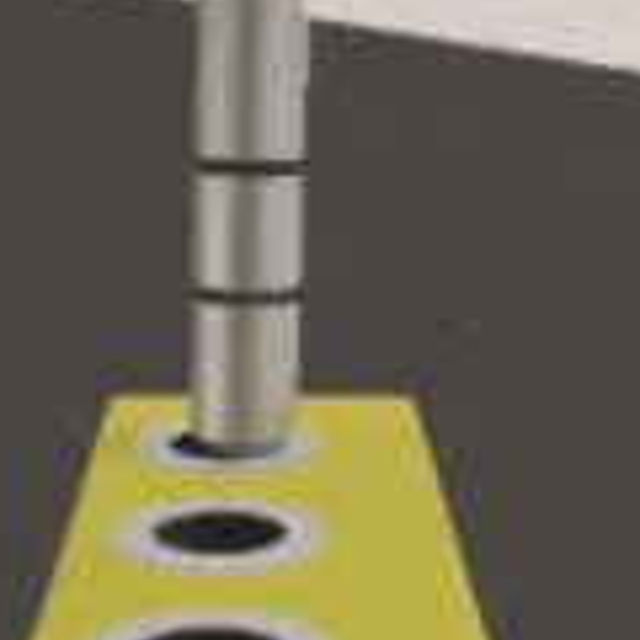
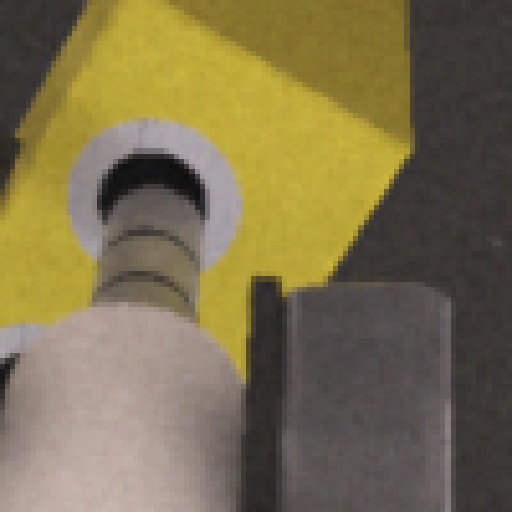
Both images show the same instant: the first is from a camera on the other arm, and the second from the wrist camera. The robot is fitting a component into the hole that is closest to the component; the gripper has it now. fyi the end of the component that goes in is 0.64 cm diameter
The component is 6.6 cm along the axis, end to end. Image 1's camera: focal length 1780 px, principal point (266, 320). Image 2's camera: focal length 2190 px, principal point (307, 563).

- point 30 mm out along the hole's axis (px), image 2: (100, 402)
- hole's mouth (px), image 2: (153, 203)
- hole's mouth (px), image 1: (226, 444)
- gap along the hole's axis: 0.3 mm
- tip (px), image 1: (242, 446)

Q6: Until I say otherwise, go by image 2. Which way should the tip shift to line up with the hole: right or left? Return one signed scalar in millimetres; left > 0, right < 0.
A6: 0.6
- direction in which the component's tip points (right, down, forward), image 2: [-0.01, -0.46, 0.89]
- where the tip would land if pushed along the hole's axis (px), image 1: (242, 450)

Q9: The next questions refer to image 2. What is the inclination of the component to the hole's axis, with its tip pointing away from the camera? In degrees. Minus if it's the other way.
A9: 2.3
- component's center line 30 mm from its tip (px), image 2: (127, 419)
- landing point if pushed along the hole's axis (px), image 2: (155, 228)

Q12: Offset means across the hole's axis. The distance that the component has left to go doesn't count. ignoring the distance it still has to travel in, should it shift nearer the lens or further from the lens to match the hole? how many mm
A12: nearer the lens, 1.6 mm

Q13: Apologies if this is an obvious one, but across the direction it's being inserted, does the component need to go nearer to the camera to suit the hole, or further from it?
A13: nearer
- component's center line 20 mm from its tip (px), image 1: (250, 112)
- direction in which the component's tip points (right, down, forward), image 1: [-0.02, 0.99, 0.17]
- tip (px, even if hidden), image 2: (155, 230)

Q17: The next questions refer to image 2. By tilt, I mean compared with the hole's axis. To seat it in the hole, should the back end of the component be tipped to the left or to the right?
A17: left

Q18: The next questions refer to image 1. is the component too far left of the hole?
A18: no

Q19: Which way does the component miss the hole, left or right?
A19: right
